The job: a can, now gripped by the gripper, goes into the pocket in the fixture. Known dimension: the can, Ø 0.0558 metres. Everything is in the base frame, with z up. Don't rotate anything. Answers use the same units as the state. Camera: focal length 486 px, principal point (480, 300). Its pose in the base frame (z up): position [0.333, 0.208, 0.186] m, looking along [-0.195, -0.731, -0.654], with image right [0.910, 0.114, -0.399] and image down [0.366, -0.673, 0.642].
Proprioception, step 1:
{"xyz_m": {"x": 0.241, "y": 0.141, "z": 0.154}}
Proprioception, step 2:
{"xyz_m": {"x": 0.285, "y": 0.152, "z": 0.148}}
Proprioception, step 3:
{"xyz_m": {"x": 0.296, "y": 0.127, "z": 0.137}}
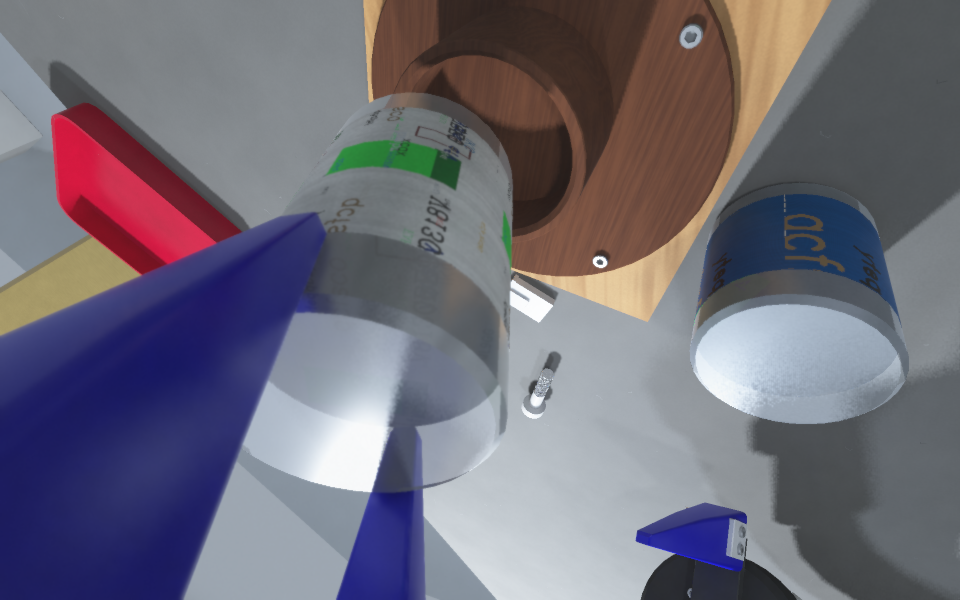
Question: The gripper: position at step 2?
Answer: {"x": 0.285, "y": 0.152, "z": 0.148}
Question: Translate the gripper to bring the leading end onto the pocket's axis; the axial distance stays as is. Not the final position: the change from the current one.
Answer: {"x": 0.009, "y": 0.001, "z": 0.000}
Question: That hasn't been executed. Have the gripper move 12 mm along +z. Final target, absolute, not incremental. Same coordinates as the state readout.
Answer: {"x": 0.296, "y": 0.127, "z": 0.149}
